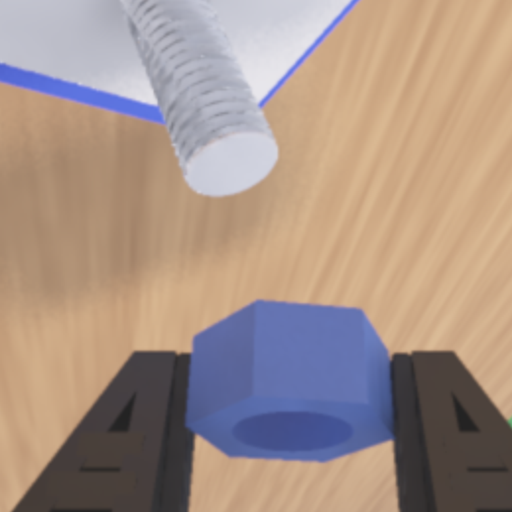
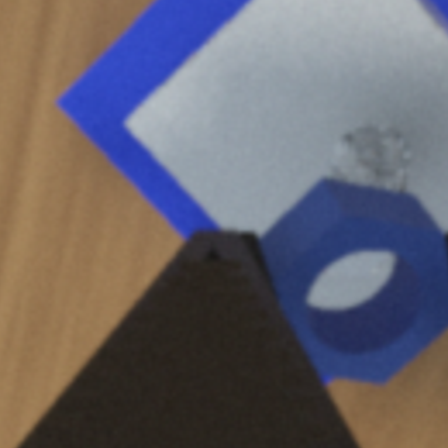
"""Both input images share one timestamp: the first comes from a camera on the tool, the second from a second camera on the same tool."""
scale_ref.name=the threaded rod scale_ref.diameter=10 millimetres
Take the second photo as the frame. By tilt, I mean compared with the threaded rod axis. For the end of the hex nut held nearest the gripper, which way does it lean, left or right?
right

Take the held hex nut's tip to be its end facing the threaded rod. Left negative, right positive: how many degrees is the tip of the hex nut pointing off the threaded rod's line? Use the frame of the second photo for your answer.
-21.0°

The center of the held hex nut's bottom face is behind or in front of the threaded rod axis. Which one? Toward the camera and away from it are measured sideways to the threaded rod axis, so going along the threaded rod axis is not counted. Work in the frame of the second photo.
in front

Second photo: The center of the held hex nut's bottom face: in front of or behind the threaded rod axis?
in front
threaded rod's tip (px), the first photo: (233, 167)
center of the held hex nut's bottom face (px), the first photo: (292, 341)
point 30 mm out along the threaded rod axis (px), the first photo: (354, 455)
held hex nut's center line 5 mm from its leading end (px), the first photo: (292, 393)
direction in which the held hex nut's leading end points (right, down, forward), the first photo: [0.00, -0.80, 0.60]
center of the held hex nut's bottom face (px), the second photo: (340, 261)
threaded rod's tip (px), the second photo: (349, 239)
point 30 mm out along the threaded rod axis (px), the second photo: (313, 371)
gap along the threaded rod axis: 17.2 mm
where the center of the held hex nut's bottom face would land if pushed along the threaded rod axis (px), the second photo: (359, 196)
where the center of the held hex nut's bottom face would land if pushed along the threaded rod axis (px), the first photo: (233, 196)
